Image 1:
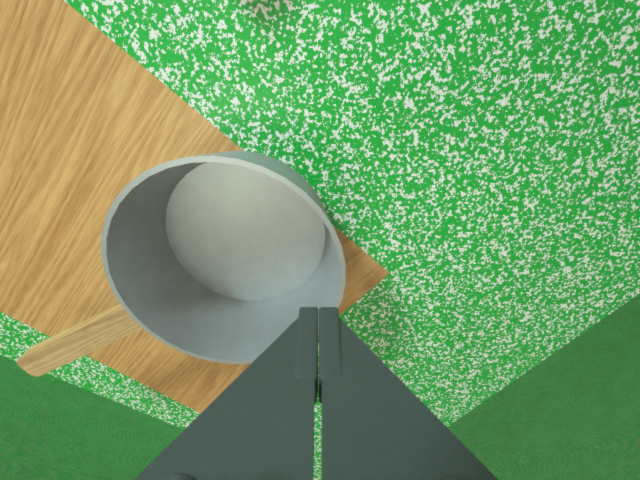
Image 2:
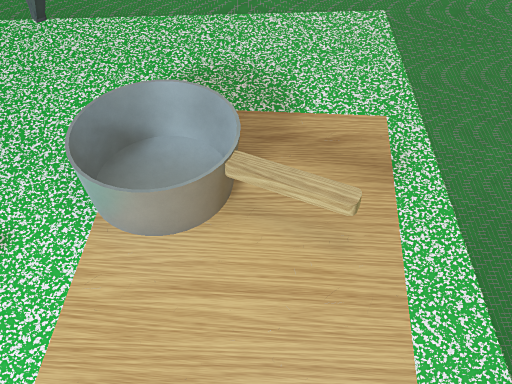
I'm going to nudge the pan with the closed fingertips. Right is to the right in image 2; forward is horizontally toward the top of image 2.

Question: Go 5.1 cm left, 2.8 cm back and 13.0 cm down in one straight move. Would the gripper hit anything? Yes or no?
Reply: No
